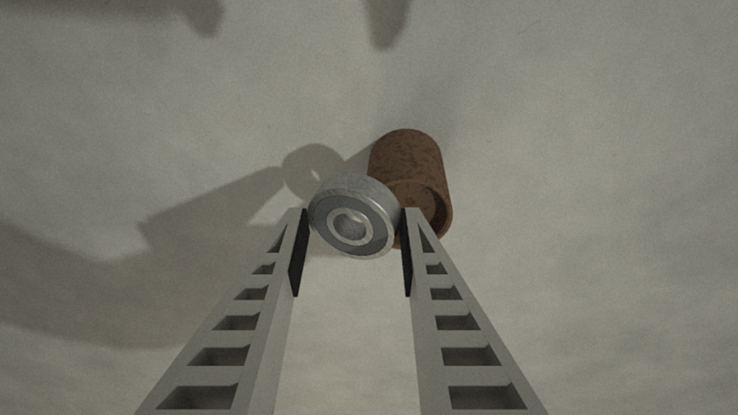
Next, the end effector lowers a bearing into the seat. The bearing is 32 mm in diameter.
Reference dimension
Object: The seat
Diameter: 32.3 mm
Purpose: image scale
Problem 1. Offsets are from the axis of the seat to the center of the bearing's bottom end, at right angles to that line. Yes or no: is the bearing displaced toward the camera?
Yes

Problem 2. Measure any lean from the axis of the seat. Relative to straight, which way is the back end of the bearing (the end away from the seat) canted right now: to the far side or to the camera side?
Far side

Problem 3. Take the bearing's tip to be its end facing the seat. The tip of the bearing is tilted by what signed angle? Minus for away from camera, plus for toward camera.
+3°

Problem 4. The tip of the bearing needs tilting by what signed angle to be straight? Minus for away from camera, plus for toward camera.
-3°

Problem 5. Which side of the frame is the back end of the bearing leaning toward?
Left

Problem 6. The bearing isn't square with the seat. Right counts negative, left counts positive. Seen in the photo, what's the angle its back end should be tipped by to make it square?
-14°

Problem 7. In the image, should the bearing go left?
No

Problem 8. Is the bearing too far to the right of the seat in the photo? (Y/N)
N
